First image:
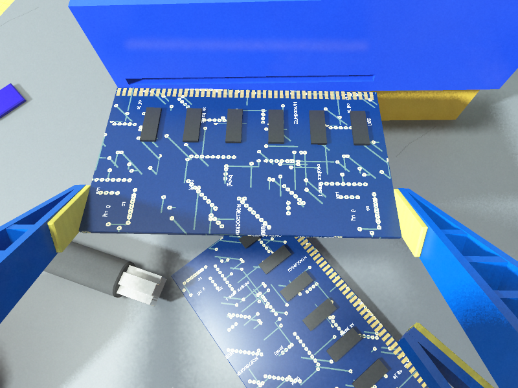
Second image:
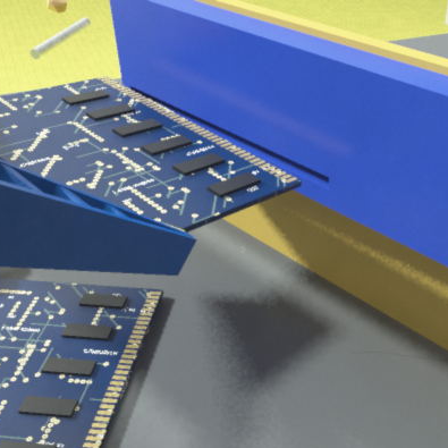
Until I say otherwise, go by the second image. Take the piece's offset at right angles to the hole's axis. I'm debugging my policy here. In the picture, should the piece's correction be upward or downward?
Downward
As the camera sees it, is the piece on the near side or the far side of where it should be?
the near side
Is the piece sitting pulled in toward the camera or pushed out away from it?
Pulled in toward the camera, 2 mm.
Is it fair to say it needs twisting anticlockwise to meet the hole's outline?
Yes
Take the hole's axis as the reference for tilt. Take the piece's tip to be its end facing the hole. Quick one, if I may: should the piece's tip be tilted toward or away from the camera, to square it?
Toward
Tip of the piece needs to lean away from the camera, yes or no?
No
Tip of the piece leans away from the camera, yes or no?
Yes
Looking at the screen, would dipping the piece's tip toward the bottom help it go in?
No
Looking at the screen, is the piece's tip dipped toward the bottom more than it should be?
Yes
